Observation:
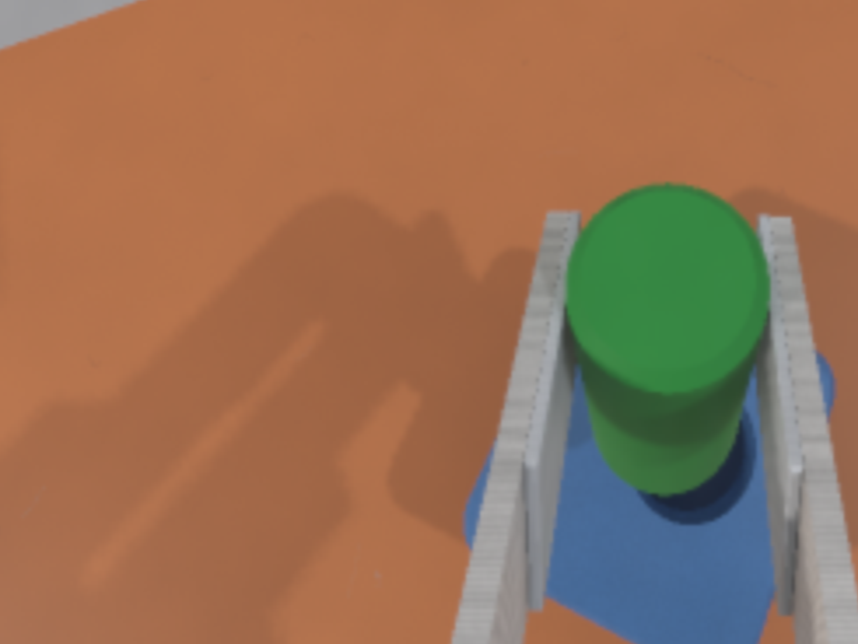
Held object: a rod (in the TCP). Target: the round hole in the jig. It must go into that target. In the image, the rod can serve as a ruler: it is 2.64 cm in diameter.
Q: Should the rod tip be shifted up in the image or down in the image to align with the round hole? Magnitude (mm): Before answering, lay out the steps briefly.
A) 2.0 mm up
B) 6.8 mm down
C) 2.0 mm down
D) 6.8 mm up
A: Tip at [664, 411], round hole at [691, 447]
Gap along the axis ≈ 29.7 mm
Pushed straight in, it lands at [663, 408]
Its miss has a component of 38.2 px up in the image
Scale that way ≈ 5.58 px/mm
Offset = 38.2 / 5.58 = 6.8 mm
Answer: B

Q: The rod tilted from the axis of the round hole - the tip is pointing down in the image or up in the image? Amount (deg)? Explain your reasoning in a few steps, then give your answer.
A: Tip at [664, 411]
50 mm back along its center line: [667, 319]
If it were straight, that would be at [669, 416]
The difference has a component of 97.7 px up in the image
At about 8.2 px/mm, that's 97.7 / 8.2 = 11.9 mm
Its rear end leans asin(11.9 / 50) = 14° that way, so its tip points down in the image
Answer: Down, 14 deg

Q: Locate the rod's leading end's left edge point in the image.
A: [602, 411]

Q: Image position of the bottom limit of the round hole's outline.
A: [691, 525]

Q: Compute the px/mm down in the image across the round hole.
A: 5.7

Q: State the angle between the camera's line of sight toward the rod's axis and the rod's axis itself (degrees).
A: 13 deg

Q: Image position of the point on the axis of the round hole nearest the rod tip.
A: [697, 455]
